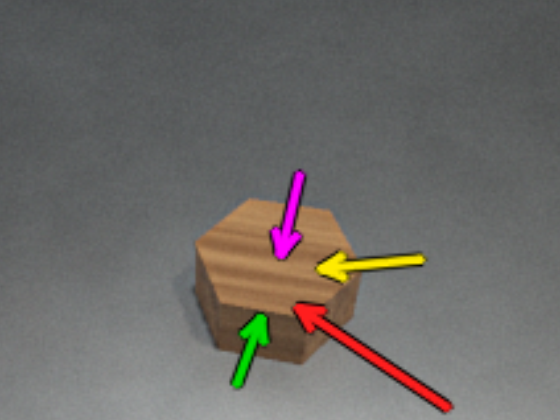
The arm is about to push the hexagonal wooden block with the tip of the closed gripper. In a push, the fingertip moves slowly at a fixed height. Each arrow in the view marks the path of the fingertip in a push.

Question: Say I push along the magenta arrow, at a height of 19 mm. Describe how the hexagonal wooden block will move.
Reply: It slides along with almost no turn.
